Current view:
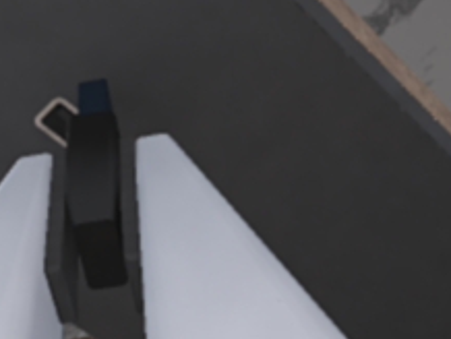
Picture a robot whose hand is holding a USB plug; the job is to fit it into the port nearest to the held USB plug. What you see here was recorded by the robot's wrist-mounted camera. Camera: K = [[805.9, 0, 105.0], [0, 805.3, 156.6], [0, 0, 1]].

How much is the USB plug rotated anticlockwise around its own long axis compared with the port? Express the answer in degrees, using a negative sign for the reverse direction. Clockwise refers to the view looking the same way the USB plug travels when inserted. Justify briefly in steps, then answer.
Across its tip, its midline runs from (85, 115) to (113, 110)
Matched to the port, that would run from (89, 121) to (109, 103)
So it's rolled about 36° clockwise
Answer: -36
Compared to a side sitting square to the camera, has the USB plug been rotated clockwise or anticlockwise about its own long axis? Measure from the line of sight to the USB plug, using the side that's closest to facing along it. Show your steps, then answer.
Across its tip, its midline runs from (85, 115) to (113, 110)
Square to the camera, that would run from (85, 112) to (113, 112)
So it's rolled about 11° anticlockwise
Answer: Anticlockwise
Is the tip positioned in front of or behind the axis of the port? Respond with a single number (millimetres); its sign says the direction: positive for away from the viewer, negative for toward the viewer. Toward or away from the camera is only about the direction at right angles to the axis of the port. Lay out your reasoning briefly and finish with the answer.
Tip at (99, 112), port at (77, 133)
Gap along the axis ≈ 2.7 mm
Pushed straight in, it lands at (99, 104)
Its miss has a component of 30.0 px toward the viewer
Scale that way ≈ 5.28 px/mm
Offset = 30.0 / 5.28 = 5.7 mm
Answer: -5.7
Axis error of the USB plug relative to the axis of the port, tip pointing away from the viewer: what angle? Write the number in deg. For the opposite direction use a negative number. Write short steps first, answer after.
Tip at (99, 112)
30 mm back along its center line: (100, 230)
If it were straight, that would be at (99, 231)
The difference has a component of 1.2 px toward the viewer
At about 6.17 px/mm, that's 1.2 / 6.17 = 0.2 mm
Its tail end leans asin(0.2 / 30) = 0° that way
Answer: 0
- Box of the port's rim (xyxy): [38, 100, 116, 165]
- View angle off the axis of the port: 32°
